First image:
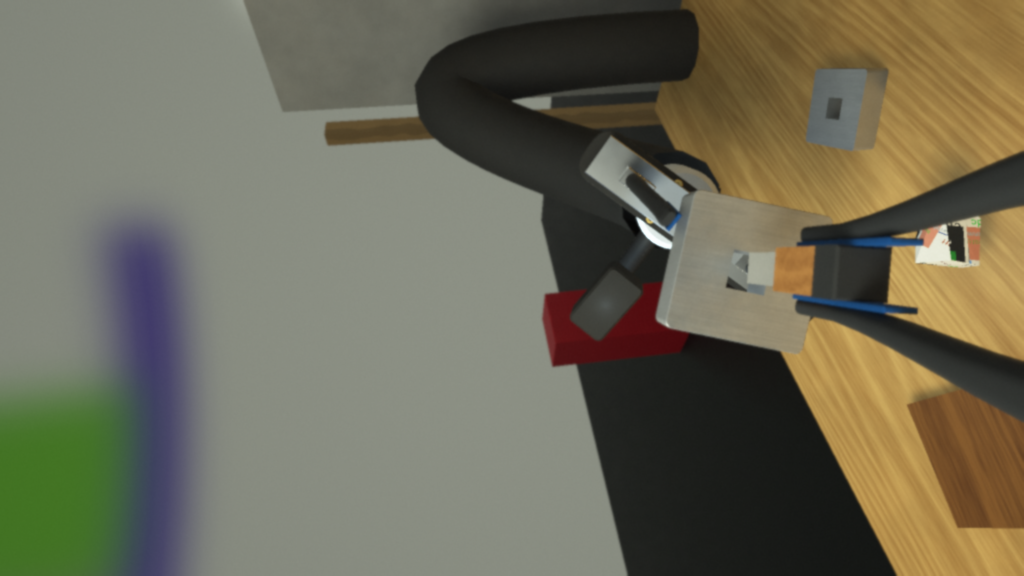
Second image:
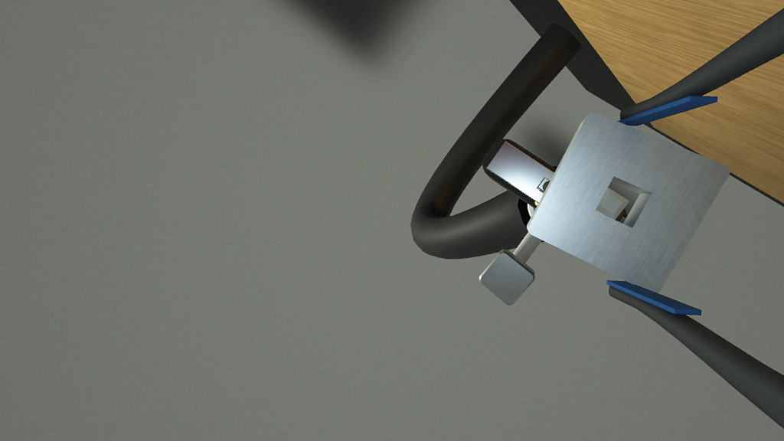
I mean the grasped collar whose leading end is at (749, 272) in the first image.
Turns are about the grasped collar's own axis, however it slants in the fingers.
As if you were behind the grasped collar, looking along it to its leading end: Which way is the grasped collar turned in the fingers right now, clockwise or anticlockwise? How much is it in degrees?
clockwise, 24 deg

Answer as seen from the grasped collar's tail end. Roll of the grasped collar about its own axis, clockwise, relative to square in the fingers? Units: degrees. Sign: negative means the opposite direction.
+24

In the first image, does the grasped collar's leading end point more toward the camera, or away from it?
toward

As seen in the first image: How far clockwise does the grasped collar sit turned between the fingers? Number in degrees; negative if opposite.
-24

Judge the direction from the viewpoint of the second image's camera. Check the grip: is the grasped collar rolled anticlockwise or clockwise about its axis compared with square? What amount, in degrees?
clockwise, 24 deg
